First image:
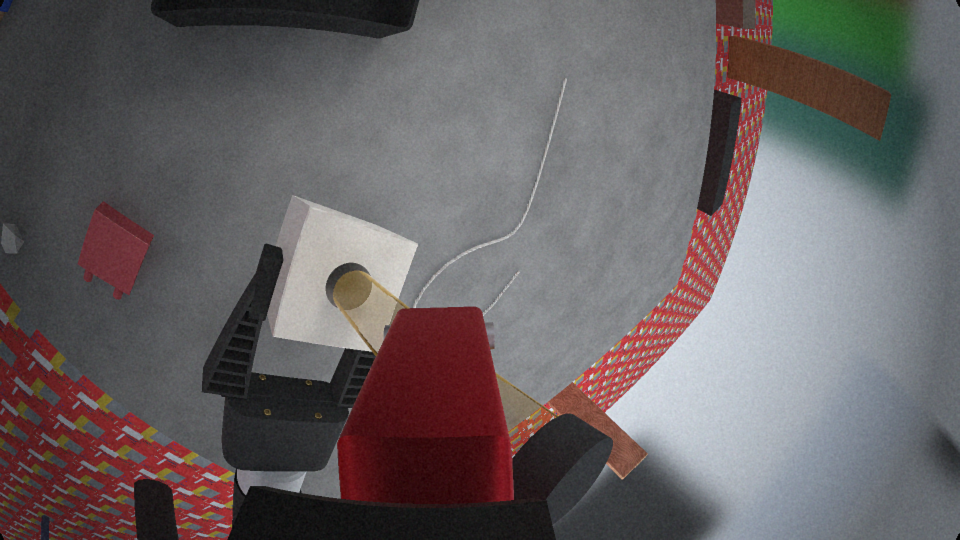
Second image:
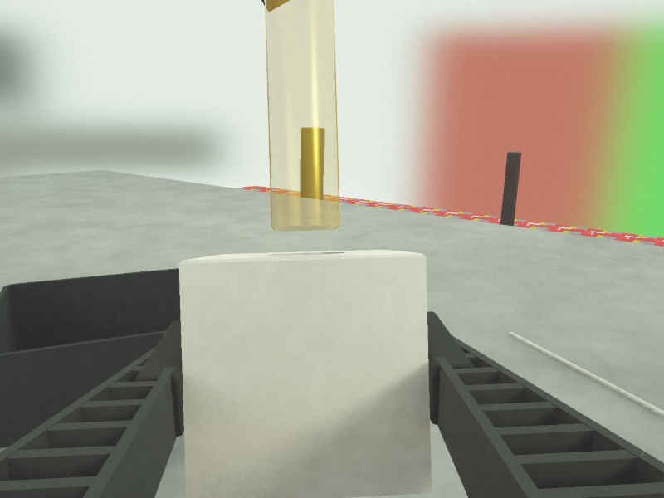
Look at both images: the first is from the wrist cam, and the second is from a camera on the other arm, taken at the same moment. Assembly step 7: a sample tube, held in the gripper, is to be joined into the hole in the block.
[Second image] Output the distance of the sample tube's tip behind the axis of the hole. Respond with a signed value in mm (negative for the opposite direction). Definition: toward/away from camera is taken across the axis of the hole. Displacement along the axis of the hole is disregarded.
0.0
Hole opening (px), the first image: (349, 286)
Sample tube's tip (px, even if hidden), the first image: (354, 291)
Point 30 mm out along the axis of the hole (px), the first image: (373, 311)
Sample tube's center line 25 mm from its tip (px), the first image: (375, 313)
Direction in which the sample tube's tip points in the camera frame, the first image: [-0.62, -0.28, 0.73]
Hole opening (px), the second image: (306, 253)
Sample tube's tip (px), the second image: (305, 230)
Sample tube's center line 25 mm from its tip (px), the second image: (303, 143)
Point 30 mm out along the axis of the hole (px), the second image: (303, 150)
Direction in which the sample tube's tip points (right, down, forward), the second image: [0.03, 1.00, 0.02]
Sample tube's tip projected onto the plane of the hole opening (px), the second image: (306, 253)
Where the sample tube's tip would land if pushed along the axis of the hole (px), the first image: (349, 286)
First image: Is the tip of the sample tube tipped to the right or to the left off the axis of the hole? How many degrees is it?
0.0°
